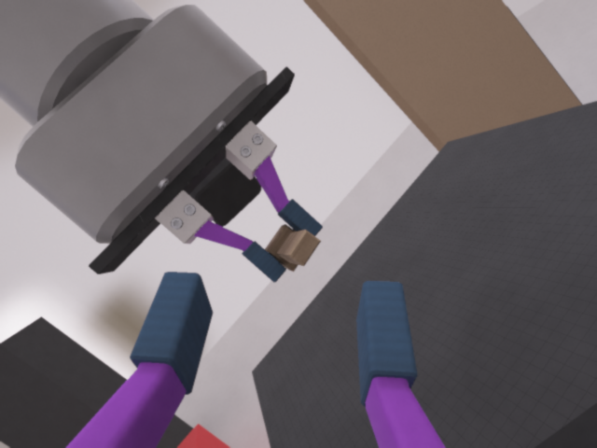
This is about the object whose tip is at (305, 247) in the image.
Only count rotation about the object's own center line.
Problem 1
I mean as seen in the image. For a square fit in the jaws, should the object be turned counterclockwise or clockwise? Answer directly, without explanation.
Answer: clockwise
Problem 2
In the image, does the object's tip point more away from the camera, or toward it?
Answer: toward
